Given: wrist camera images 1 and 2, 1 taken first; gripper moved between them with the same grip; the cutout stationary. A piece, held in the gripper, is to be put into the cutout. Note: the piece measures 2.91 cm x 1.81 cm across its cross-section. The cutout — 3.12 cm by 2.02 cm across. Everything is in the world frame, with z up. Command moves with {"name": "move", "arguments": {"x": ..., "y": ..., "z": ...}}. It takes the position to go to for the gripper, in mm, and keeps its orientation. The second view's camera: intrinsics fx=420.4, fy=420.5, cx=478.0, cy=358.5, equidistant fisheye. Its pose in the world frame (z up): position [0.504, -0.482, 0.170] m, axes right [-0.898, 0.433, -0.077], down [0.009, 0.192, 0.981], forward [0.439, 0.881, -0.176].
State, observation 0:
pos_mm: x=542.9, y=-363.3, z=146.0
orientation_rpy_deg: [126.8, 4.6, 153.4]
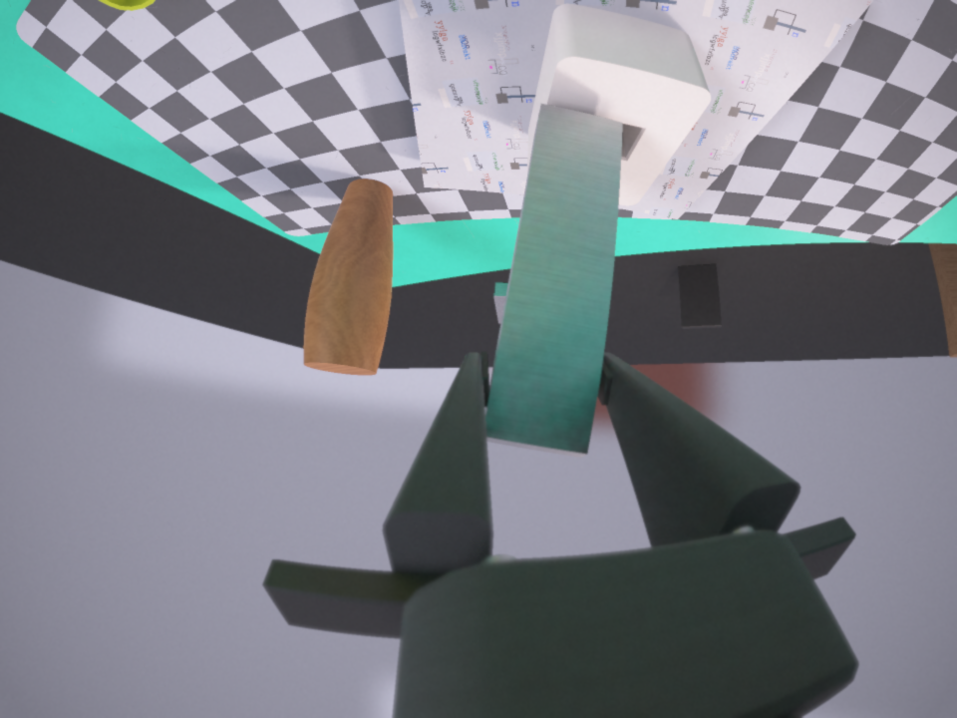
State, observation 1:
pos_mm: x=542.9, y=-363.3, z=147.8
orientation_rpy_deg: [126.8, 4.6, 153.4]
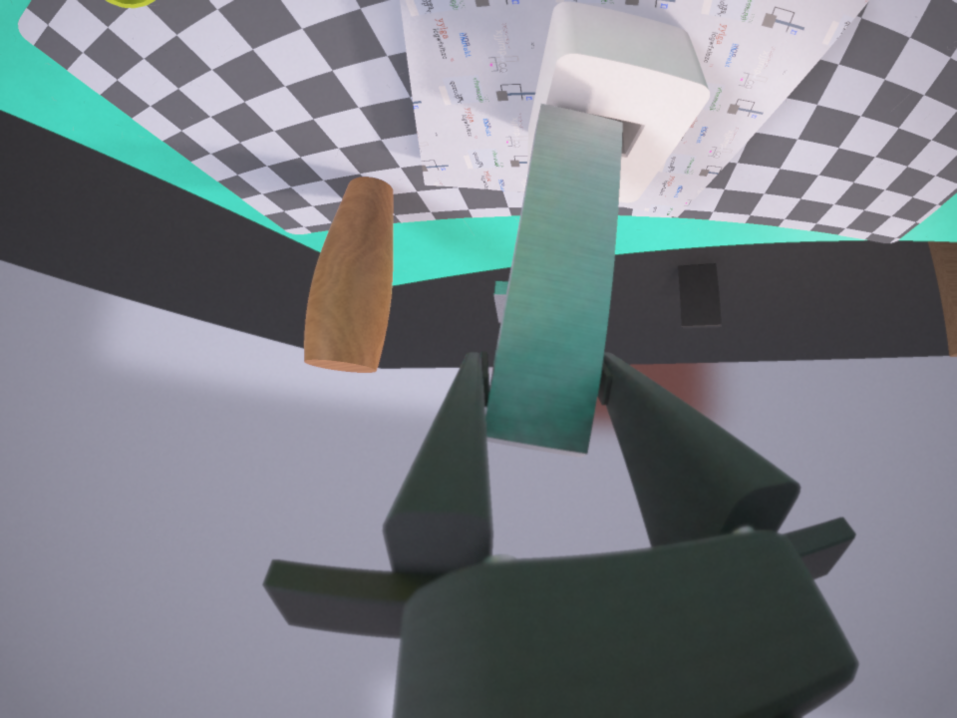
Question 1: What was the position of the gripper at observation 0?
x=542.9, y=-363.3, z=146.0
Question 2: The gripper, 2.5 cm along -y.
{"name": "move", "arguments": {"x": 542.9, "y": -388.3, "z": 147.8}}
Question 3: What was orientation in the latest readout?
[126.8, 4.6, 153.4]
